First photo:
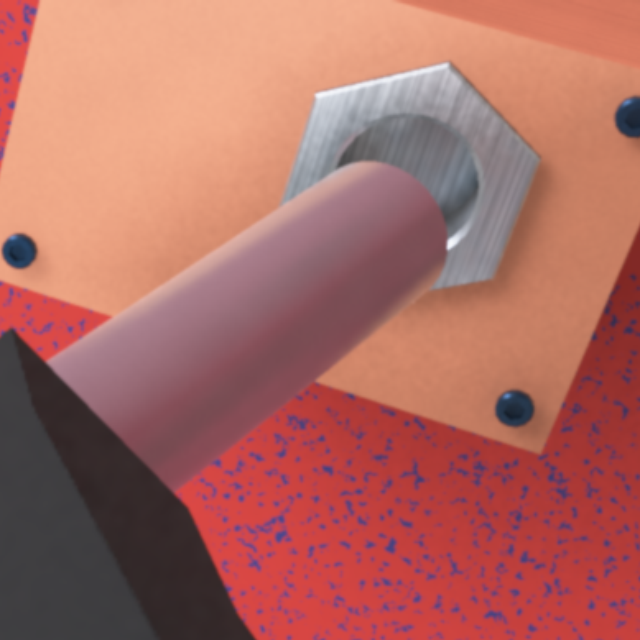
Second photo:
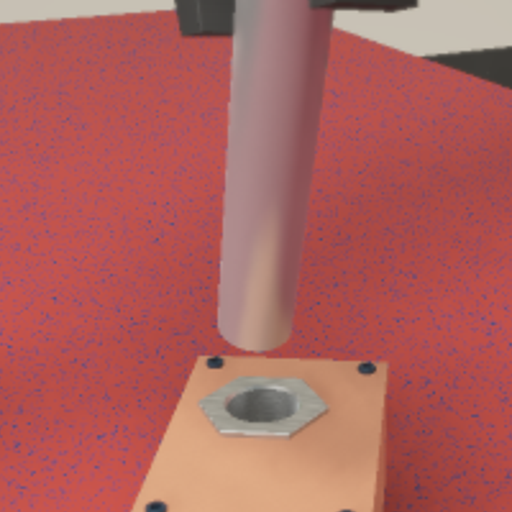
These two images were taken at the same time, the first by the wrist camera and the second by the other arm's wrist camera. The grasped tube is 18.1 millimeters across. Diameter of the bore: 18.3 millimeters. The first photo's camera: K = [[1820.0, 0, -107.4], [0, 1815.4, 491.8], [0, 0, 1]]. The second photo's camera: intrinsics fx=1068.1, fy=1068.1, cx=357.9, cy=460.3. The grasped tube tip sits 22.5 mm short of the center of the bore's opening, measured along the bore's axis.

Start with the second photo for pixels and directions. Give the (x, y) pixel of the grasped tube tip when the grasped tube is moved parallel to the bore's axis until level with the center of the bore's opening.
[258, 405]
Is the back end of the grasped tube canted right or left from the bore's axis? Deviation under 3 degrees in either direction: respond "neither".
right
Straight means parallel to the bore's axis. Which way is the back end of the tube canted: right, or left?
It's canted right.
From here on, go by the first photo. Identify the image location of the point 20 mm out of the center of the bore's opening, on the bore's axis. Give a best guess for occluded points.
[387, 237]
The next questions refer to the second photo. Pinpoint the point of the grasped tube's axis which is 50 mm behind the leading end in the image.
[271, 151]
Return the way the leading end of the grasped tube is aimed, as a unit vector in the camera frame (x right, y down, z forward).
[-0.14, 0.61, 0.78]
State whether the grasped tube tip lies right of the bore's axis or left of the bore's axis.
left
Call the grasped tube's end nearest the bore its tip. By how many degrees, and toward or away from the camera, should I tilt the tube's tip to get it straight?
20 degrees, toward the camera.
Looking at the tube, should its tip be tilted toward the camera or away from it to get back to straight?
toward
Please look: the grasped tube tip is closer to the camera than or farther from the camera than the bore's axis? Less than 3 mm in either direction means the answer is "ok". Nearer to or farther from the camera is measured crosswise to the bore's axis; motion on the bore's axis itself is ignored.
ok
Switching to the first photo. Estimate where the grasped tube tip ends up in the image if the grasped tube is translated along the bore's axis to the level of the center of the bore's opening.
[395, 179]
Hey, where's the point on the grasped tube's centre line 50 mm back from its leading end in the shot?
[145, 402]
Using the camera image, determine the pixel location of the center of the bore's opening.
[404, 188]
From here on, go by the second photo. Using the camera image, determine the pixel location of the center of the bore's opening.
[263, 403]
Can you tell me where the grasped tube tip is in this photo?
[255, 324]
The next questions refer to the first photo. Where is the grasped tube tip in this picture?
[376, 234]
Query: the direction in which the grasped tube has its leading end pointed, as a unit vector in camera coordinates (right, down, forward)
[0.64, -0.43, 0.64]
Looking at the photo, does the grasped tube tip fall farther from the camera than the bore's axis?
no
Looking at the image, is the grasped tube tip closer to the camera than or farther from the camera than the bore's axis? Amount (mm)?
closer, 0.9 mm
